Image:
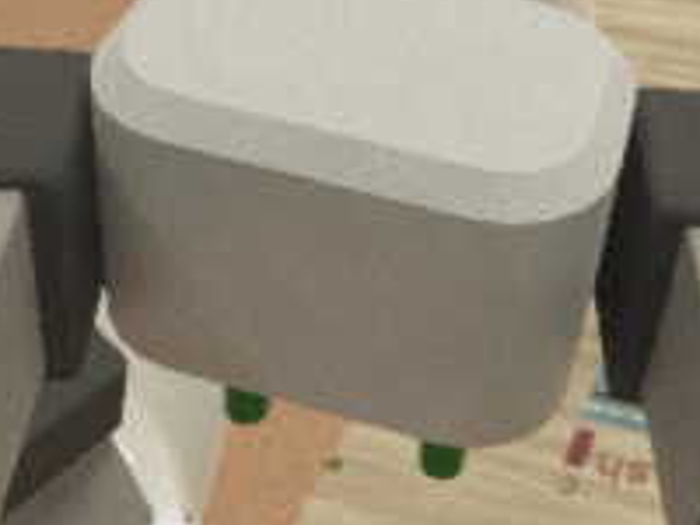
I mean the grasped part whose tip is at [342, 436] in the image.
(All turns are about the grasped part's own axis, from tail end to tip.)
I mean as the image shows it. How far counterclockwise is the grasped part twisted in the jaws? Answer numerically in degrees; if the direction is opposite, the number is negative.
-16
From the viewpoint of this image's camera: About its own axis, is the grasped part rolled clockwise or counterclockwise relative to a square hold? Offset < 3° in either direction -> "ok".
clockwise
